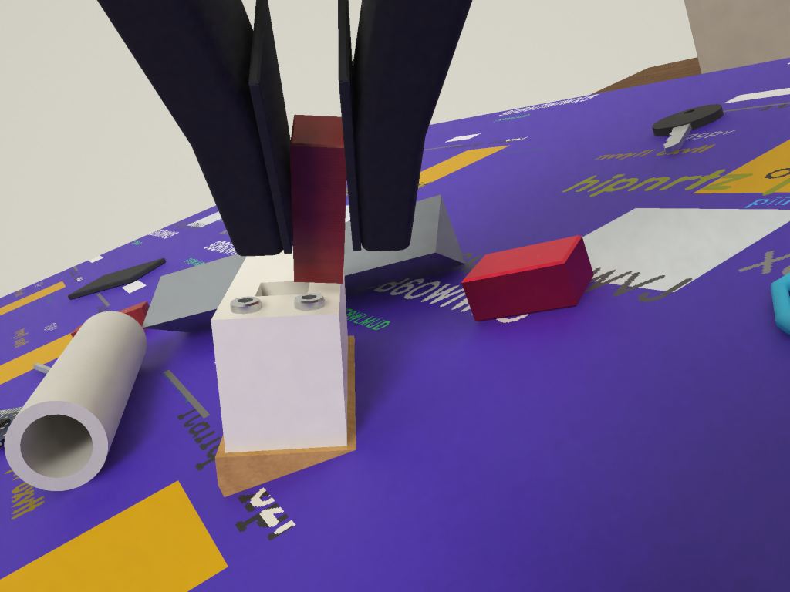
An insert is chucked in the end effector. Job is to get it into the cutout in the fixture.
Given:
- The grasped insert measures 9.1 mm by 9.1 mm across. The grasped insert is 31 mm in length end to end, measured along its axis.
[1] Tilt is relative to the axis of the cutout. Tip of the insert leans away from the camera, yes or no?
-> Yes
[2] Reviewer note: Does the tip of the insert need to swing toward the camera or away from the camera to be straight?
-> The tip needs to swing 29° toward the camera.
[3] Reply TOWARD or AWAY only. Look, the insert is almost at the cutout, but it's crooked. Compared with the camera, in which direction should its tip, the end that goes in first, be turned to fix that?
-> TOWARD
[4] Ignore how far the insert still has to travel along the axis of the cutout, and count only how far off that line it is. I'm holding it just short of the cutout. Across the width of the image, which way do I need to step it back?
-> To the left.
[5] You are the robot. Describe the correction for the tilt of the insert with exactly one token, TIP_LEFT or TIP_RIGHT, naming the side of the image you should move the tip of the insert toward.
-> TIP_RIGHT
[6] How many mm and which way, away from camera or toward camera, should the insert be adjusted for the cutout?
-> 7.1 mm away from the camera.
